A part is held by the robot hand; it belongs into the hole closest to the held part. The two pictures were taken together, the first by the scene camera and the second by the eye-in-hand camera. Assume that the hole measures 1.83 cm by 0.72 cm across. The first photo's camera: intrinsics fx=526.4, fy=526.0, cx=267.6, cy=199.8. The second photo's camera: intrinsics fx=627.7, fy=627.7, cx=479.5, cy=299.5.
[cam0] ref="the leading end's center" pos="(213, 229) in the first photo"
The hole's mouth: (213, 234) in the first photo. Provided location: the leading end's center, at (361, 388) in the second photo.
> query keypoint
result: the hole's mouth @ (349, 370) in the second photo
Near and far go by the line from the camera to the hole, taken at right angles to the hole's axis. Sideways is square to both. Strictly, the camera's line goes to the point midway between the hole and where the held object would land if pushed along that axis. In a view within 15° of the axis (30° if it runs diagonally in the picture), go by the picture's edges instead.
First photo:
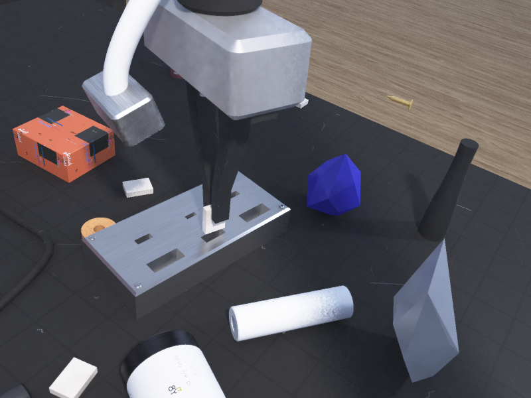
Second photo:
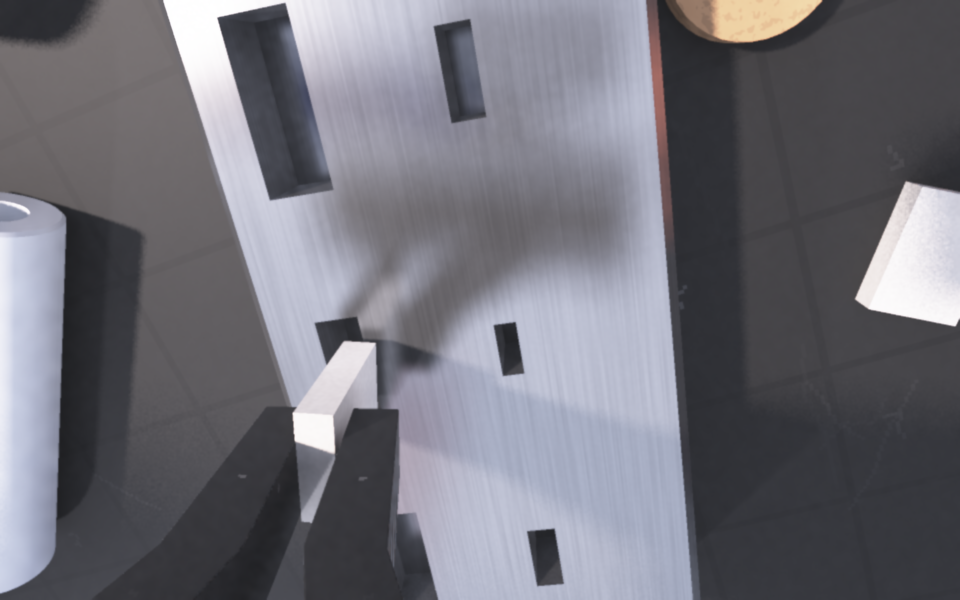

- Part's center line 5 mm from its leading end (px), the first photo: (213, 224)
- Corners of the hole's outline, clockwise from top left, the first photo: (200, 237), (219, 227), (225, 232), (206, 242)
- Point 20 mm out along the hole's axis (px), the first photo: (214, 214)
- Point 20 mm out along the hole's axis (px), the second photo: (310, 438)
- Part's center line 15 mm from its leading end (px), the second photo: (334, 438)
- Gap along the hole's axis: 2.9 mm
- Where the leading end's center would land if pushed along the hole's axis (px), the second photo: (365, 379)
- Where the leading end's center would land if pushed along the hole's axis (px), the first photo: (213, 231)
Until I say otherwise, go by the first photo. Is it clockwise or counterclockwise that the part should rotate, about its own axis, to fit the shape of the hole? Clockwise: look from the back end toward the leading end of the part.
Counterclockwise
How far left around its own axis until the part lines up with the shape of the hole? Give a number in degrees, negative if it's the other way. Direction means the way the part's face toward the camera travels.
-12
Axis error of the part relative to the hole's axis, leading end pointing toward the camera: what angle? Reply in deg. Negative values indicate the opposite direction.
-1
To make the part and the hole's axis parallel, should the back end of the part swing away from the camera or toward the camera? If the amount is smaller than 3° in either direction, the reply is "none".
none
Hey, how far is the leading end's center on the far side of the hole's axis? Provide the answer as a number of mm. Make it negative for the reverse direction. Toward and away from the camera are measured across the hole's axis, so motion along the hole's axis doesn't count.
3.1
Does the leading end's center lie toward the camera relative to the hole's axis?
No
